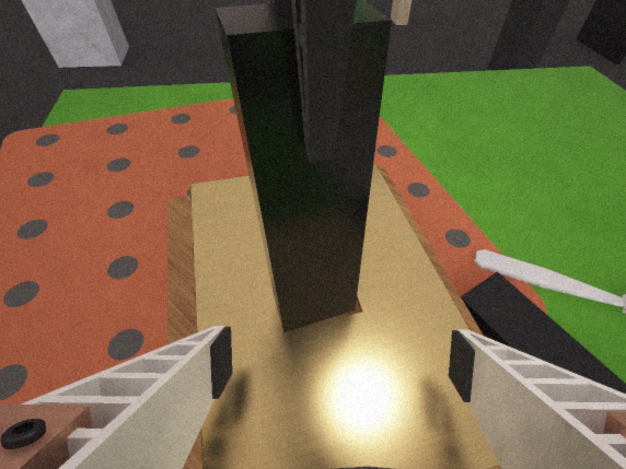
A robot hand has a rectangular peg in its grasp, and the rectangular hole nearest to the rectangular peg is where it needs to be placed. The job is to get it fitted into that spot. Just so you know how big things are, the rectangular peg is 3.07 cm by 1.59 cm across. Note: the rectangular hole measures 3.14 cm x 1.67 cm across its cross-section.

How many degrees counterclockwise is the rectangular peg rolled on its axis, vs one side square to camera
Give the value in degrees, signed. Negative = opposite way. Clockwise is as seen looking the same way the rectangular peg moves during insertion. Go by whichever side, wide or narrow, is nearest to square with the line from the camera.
+15.7

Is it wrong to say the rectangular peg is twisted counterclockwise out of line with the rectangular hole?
No

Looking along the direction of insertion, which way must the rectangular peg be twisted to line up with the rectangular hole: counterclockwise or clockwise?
clockwise

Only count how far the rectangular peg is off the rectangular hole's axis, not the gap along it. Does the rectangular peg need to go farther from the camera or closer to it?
Farther from the camera, by 2.2 mm.

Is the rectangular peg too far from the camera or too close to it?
Too close to the camera, by 2.2 mm.

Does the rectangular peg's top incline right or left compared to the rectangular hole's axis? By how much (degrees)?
left, 1.2 deg

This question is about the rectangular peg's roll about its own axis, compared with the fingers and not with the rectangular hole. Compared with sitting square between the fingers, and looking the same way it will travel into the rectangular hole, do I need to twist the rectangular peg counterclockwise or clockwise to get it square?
clockwise

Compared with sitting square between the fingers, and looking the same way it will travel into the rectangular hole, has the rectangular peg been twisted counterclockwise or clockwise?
counterclockwise

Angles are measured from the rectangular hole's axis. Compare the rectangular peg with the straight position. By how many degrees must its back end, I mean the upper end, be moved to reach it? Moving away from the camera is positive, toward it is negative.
-2.2°

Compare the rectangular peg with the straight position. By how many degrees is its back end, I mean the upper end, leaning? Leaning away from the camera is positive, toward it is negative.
+2.2°

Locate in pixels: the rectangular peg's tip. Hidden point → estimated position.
(314, 305)

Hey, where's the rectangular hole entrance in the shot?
(322, 303)

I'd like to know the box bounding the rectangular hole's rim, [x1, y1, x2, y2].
[283, 280, 363, 329]

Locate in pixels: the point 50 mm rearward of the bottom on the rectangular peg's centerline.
(310, 221)

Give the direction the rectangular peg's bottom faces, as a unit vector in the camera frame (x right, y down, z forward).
[-0.03, 0.66, 0.75]

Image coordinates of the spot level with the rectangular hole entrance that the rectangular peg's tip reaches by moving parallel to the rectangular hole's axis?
(314, 308)
